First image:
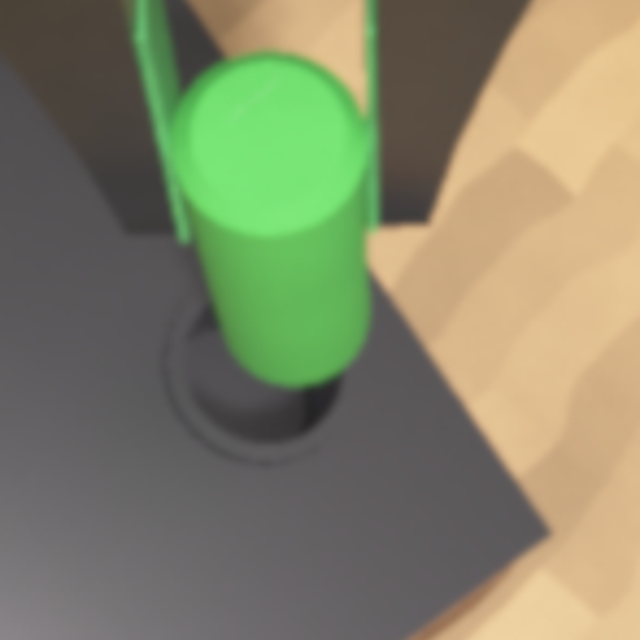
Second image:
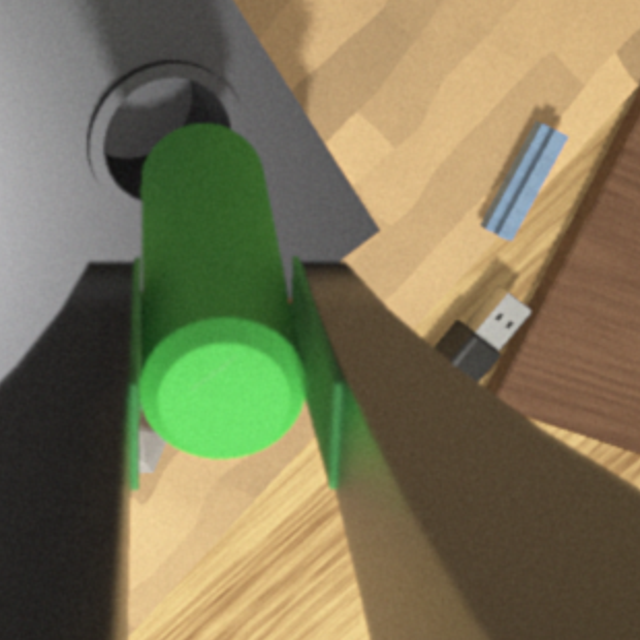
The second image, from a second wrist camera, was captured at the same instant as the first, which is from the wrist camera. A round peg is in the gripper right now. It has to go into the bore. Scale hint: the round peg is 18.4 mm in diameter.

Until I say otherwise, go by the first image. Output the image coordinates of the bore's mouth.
[264, 364]
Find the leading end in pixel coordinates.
[295, 317]
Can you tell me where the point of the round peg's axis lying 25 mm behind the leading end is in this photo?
[286, 256]
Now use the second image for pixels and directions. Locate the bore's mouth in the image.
[168, 142]
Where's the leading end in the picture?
[202, 176]
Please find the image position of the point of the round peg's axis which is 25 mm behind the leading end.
[209, 248]
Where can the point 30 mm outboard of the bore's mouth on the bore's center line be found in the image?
[228, 214]
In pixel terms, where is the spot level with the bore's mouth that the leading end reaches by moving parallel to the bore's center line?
[168, 135]
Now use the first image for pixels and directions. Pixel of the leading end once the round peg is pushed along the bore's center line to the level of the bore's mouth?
[263, 354]
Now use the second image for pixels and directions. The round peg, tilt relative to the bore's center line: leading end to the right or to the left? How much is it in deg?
16 deg right
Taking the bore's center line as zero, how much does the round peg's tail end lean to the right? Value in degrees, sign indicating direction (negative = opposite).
-16
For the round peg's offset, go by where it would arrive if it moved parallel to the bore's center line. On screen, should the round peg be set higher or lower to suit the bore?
lower
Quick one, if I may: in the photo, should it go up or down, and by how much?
Down, 1.3 mm
